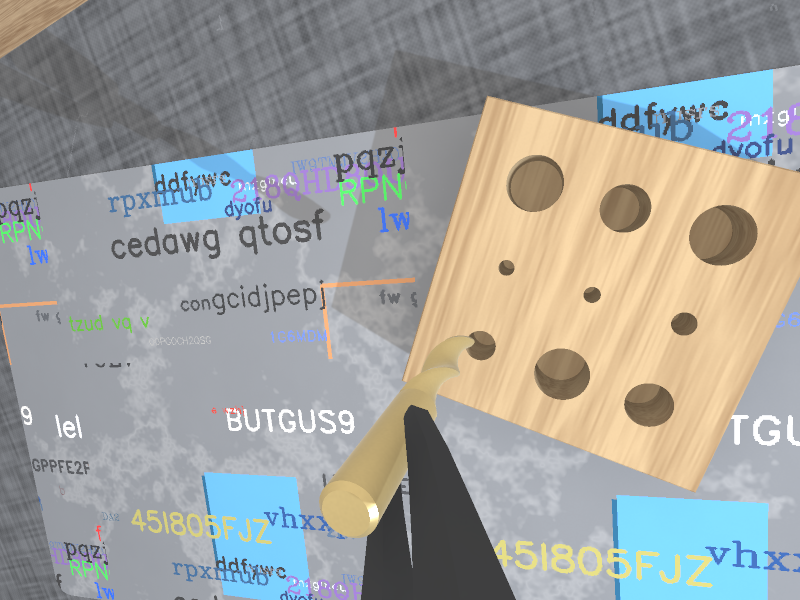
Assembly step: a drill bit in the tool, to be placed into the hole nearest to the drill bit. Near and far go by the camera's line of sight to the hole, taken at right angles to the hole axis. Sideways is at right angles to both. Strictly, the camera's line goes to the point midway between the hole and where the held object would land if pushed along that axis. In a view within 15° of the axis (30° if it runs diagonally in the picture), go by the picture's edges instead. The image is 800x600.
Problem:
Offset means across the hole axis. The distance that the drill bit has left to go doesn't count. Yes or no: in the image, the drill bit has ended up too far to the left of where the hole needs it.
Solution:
Yes
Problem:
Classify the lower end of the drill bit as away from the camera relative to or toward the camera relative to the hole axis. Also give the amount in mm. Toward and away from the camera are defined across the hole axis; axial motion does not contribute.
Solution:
toward, 3.4 mm
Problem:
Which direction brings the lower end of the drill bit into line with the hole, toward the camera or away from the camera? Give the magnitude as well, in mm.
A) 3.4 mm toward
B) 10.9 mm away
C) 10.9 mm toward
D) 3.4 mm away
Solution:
D
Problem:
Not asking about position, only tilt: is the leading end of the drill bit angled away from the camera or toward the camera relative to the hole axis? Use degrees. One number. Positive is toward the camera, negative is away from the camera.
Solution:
4.7
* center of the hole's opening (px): (480, 345)
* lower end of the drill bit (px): (458, 342)
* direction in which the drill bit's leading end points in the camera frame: [0.31, -0.23, 0.92]
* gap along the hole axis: 22.4 mm
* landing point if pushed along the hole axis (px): (467, 329)
